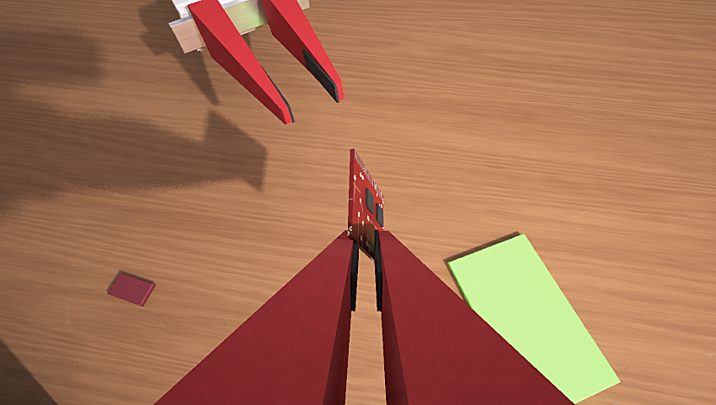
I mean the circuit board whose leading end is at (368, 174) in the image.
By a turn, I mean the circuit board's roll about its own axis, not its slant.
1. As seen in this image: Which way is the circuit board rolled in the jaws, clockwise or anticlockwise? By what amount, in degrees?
18 degrees anticlockwise

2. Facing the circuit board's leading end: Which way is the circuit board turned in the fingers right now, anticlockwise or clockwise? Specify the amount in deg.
18 degrees clockwise

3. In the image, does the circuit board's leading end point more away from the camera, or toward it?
away

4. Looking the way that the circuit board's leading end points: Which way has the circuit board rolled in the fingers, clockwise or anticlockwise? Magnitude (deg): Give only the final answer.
18 degrees anticlockwise

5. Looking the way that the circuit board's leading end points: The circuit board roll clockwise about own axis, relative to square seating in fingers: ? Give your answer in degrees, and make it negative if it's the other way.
-18
